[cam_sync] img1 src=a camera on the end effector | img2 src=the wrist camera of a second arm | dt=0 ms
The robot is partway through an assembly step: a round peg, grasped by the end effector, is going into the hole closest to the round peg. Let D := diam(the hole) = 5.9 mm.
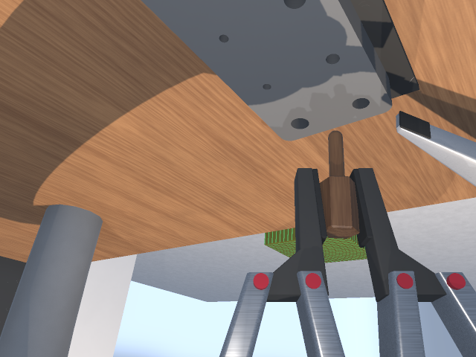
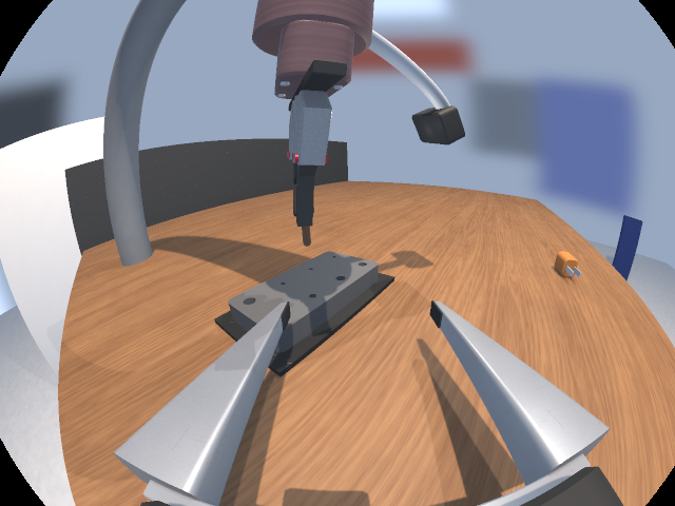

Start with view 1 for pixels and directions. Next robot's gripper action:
It's lined up and straight, so push it straight in.

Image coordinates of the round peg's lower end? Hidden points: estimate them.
(335, 131)

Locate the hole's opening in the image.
(332, 59)

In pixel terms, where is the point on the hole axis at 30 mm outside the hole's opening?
(334, 113)

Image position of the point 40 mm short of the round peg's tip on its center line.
(339, 229)

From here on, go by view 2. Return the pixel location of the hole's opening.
(312, 295)

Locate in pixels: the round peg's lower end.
(307, 246)

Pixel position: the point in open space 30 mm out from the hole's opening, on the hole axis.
(308, 258)

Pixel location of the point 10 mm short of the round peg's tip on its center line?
(306, 231)

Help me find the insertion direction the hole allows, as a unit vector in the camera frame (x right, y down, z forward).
[0.03, 0.93, 0.38]

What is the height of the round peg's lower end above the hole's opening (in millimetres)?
38.9 mm

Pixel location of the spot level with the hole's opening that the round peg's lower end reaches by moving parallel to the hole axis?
(312, 295)

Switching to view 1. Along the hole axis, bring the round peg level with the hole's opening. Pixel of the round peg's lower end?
(332, 59)
